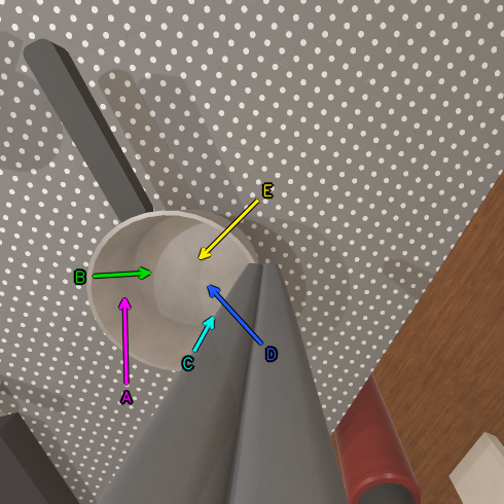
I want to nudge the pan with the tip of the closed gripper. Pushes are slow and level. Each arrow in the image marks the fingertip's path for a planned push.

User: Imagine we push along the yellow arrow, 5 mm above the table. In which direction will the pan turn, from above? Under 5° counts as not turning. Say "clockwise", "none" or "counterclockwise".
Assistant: none
